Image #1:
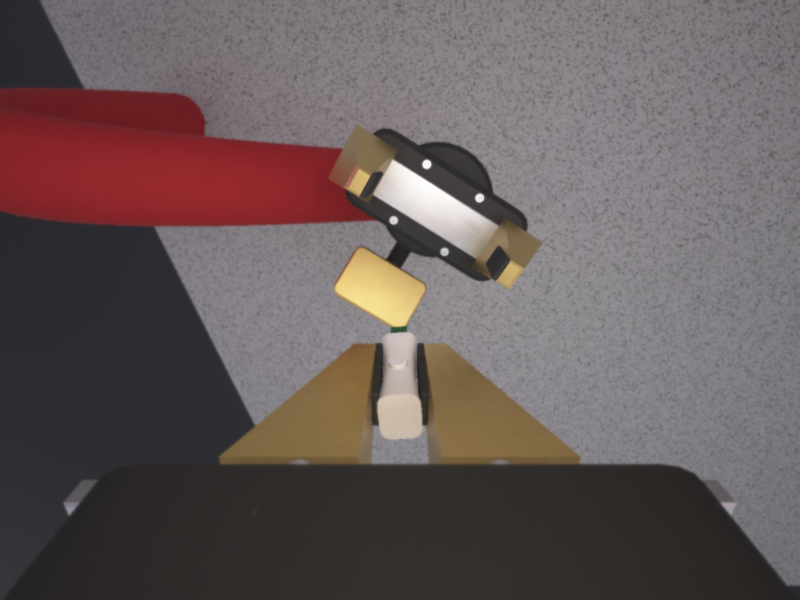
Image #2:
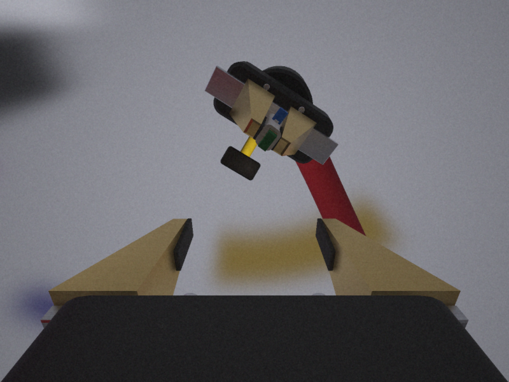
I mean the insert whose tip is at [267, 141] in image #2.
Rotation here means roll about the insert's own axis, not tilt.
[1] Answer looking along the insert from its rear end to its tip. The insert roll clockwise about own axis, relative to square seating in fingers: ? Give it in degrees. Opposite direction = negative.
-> -5
